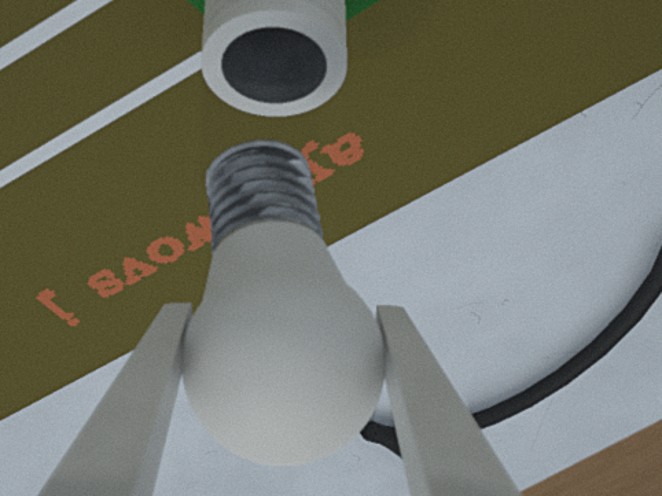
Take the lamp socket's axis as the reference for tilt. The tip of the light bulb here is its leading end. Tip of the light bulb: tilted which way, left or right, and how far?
7° to the left
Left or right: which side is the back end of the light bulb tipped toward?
Right
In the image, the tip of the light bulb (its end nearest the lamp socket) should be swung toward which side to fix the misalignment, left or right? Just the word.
right
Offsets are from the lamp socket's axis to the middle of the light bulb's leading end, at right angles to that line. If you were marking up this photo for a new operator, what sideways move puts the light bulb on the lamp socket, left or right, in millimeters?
Right, 2 mm
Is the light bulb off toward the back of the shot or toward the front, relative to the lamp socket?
Toward the back
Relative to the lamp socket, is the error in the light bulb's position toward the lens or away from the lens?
Away from the lens
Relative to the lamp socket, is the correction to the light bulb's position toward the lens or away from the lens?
Toward the lens
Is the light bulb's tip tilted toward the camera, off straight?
No.
